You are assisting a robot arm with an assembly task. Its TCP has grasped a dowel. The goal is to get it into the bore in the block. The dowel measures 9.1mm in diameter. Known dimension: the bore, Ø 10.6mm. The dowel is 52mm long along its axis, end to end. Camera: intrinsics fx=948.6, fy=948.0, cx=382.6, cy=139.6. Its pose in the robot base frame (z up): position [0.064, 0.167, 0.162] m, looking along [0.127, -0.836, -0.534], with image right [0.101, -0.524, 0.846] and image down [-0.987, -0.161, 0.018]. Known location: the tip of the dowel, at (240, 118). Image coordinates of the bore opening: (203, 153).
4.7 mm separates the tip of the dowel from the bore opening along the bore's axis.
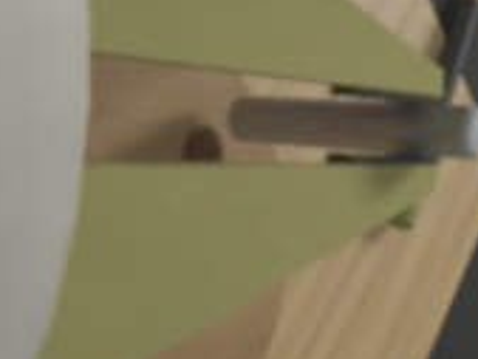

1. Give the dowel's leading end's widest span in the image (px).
37 px
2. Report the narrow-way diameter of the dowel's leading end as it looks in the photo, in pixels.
25 px
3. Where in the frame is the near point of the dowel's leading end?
(227, 117)
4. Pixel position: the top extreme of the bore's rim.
(203, 126)
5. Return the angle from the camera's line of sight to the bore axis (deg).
47.1 degrees
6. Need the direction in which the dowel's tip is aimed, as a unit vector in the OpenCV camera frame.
[-0.85, -0.06, 0.53]
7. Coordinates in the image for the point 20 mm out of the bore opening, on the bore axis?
(285, 156)
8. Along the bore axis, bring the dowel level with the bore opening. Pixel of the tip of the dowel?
(221, 118)
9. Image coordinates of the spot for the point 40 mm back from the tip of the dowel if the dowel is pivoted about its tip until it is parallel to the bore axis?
(418, 119)
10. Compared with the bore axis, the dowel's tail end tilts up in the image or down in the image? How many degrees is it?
Down, 2.4 degrees
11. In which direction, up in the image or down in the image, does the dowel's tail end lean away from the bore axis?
Down
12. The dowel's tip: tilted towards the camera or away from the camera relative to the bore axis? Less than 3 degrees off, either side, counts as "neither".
neither
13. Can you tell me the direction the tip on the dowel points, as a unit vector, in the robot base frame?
[0.04, 0.01, -1.00]
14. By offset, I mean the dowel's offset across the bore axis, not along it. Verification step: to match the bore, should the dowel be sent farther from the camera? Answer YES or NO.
NO
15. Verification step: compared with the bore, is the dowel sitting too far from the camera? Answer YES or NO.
YES
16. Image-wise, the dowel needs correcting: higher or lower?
Lower
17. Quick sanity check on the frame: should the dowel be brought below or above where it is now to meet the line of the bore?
Below
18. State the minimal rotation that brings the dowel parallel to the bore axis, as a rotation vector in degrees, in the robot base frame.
[-1, 2, 0]
